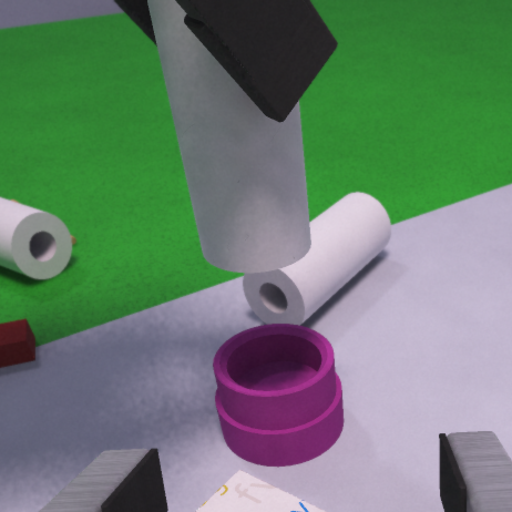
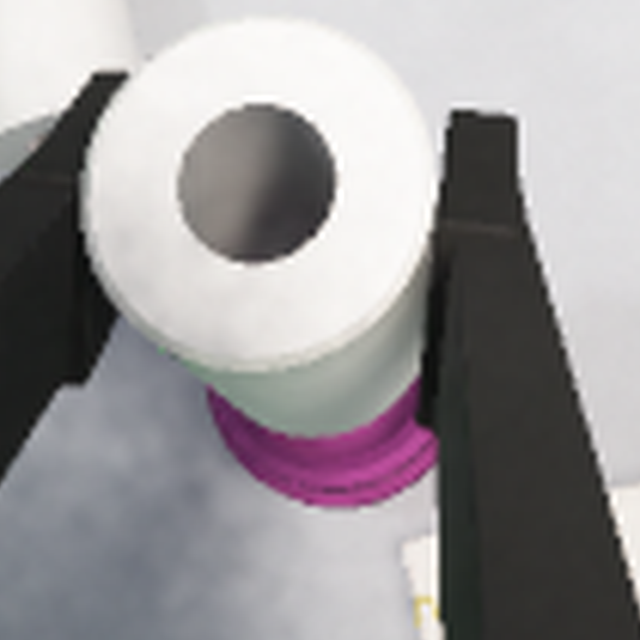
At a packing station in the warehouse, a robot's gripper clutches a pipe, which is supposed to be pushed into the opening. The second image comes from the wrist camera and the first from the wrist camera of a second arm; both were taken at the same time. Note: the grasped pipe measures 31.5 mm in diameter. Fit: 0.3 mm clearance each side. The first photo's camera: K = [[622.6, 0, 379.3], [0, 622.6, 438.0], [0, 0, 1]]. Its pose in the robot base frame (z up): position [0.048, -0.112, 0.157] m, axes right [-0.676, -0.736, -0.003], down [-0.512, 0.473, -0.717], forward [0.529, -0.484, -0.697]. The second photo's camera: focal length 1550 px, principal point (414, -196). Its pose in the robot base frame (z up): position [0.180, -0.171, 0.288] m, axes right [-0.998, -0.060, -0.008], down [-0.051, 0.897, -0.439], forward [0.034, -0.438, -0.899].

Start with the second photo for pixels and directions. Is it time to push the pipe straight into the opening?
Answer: Yes. It's lined up and straight, so guide it straight in.
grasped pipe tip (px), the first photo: (257, 245)
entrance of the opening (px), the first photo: (273, 356)
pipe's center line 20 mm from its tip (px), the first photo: (246, 176)
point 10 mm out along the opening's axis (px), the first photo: (270, 331)
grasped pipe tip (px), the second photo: (316, 311)
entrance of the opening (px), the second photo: (333, 348)
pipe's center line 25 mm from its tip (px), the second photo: (302, 281)
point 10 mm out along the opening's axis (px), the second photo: (329, 340)
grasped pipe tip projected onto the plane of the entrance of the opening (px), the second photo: (333, 348)
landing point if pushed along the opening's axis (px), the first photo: (273, 356)
